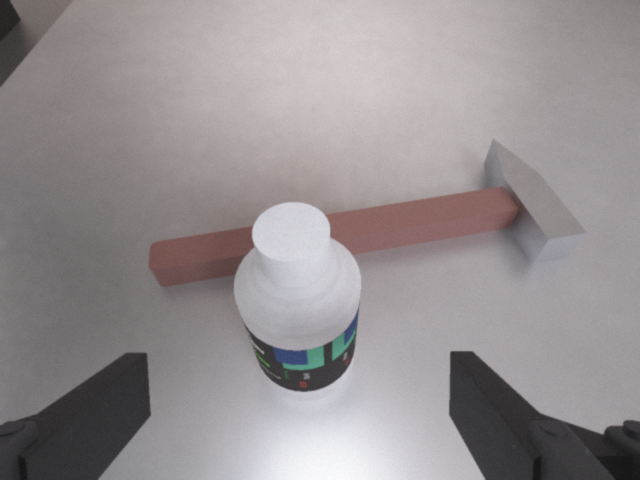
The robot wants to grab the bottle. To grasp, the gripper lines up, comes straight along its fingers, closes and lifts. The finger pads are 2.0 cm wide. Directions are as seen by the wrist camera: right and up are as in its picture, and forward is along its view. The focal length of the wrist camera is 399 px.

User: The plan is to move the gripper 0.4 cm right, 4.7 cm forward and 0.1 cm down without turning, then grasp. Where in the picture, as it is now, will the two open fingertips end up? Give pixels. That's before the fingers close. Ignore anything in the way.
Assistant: (206, 347) and (421, 346)

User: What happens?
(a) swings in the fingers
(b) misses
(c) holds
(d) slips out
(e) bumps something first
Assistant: d

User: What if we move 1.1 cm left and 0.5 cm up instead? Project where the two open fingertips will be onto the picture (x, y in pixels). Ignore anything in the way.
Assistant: (111, 369) and (411, 368)

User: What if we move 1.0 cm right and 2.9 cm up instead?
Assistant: (183, 290) and (484, 287)
